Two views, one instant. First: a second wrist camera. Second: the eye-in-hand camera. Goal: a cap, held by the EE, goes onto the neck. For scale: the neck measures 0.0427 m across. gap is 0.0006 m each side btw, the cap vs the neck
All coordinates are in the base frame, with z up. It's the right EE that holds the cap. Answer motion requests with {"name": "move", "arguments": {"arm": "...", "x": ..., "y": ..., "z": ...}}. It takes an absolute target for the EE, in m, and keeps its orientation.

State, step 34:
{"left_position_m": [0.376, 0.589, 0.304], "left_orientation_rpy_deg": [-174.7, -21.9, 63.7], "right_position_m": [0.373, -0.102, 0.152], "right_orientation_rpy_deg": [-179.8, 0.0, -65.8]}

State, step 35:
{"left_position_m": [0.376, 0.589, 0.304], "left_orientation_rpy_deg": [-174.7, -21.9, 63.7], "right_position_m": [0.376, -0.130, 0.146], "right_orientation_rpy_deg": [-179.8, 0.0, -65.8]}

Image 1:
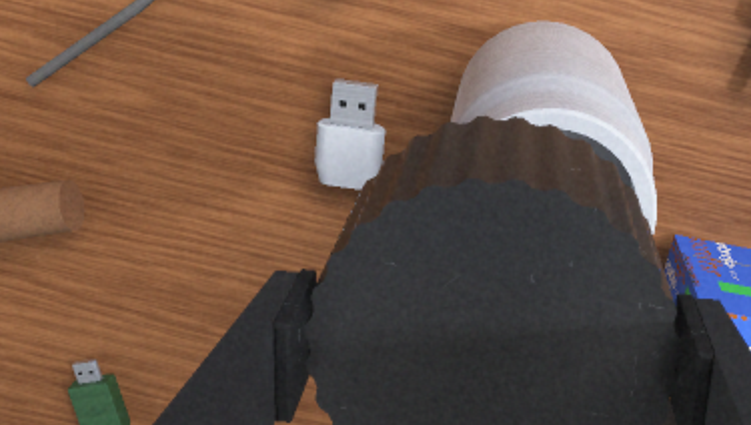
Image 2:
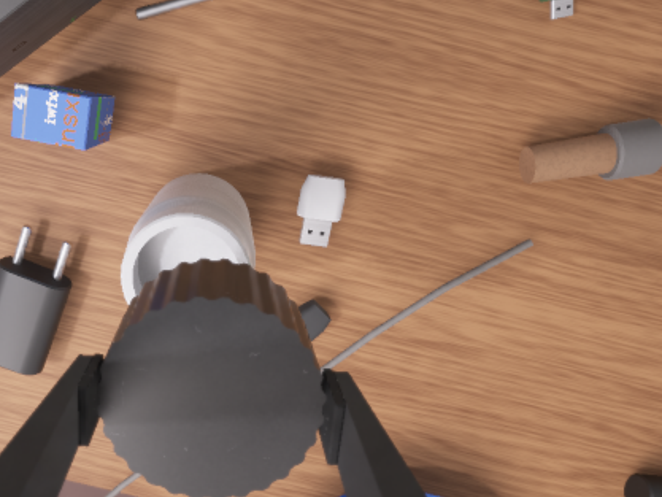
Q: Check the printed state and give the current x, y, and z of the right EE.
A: [0.376, -0.130, 0.146]

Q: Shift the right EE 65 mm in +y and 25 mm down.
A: {"name": "move", "arguments": {"arm": "right", "x": 0.376, "y": -0.065, "z": 0.121}}
